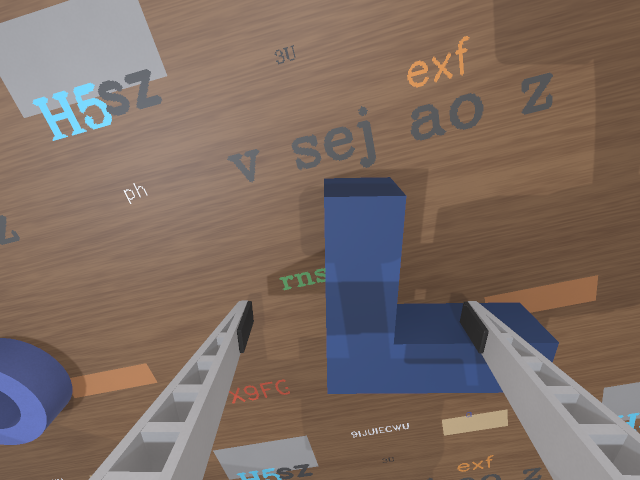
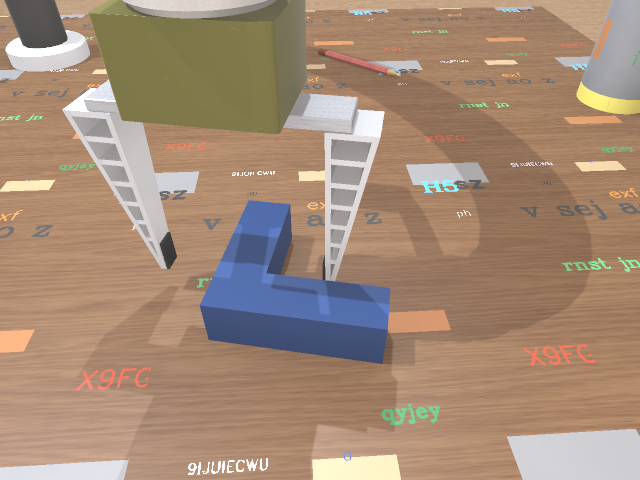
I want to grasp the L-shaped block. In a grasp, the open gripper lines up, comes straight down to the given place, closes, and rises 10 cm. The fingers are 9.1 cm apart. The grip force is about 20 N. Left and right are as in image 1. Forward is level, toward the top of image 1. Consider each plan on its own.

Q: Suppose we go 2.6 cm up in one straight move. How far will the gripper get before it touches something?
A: All the way

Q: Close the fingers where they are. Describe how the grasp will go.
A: It's held firmly, and lifts cleanly.

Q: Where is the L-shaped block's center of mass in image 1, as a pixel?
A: [402, 314]

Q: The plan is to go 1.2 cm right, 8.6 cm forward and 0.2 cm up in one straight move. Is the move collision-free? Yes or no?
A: Yes

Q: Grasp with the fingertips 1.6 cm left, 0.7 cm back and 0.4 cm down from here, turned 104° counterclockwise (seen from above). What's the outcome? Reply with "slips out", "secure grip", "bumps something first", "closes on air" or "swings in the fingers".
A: slips out

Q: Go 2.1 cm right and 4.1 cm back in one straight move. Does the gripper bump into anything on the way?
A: Yes.

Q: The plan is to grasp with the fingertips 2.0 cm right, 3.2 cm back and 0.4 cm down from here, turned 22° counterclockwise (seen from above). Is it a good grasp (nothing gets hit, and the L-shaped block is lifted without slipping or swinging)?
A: No

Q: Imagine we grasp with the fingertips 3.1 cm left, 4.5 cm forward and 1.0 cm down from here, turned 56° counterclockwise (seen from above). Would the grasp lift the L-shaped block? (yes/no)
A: no

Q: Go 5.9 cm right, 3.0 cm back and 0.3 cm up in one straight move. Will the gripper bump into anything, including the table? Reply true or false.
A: true

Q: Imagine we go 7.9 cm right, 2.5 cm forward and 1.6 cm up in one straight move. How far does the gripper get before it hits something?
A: About 3.4 cm

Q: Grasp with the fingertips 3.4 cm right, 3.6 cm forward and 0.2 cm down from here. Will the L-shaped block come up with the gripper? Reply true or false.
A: false

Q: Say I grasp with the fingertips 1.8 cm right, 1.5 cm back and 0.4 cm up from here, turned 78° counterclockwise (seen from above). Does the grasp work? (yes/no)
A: yes

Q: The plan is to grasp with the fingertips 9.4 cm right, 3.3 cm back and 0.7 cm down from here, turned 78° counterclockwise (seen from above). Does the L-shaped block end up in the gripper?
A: No.
